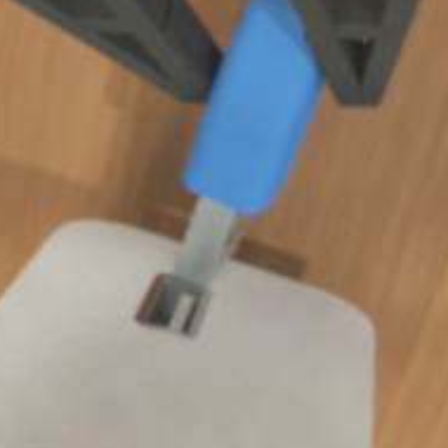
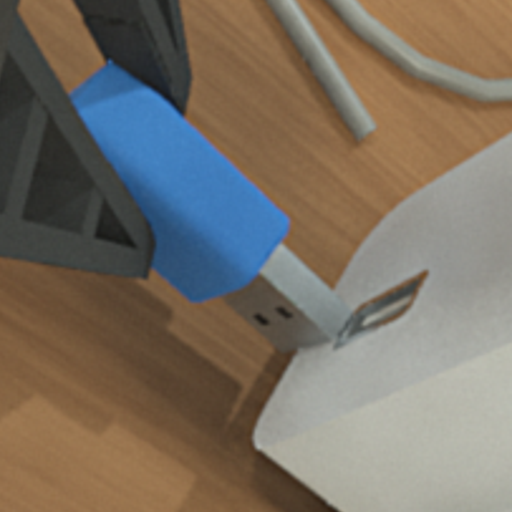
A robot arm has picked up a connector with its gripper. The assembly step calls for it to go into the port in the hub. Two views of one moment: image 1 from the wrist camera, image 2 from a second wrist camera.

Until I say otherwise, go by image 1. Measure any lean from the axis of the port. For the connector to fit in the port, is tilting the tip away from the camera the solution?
No

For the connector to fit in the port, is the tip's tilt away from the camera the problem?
Yes

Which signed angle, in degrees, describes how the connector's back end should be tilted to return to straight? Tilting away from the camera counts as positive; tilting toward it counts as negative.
+4°

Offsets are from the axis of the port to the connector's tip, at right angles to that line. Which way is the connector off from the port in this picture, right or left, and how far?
Right, 1.4 mm

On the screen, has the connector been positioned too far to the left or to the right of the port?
It has been positioned too far to the right.

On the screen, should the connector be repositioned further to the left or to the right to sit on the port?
It should be repositioned further to the left.

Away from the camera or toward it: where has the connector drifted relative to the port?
Away from it

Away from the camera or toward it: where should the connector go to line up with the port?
Toward it

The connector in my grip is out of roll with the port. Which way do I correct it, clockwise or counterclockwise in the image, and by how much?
Counterclockwise, by 8°.
